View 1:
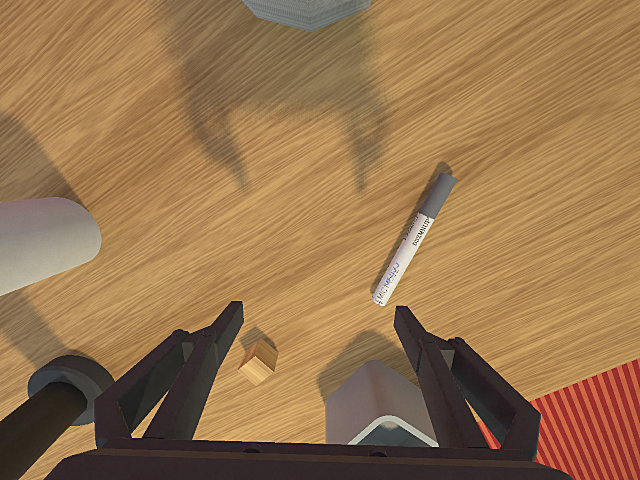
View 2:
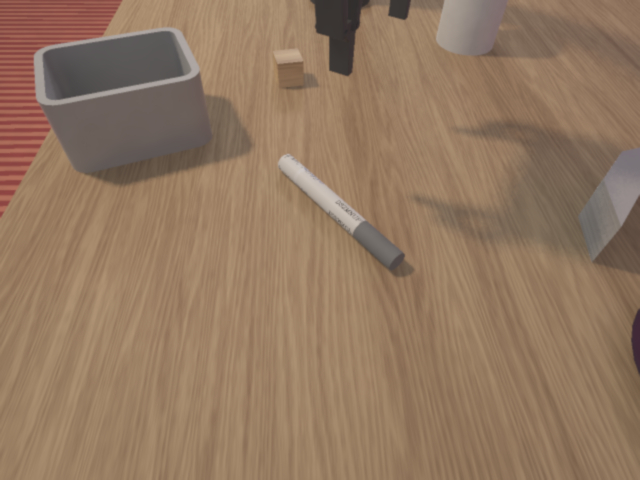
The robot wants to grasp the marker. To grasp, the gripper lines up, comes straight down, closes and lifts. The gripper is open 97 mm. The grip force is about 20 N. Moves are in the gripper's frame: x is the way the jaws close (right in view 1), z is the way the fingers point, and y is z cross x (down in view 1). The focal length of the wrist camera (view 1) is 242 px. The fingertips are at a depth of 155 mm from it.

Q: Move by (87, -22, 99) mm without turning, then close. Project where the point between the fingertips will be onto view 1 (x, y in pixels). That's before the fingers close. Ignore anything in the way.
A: (407, 241)

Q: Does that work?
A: Yes.

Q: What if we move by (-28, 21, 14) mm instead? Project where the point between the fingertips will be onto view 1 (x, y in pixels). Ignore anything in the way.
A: (279, 327)

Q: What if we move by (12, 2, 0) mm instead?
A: (336, 318)

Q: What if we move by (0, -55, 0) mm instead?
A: (321, 230)

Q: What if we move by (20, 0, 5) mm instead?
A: (349, 310)
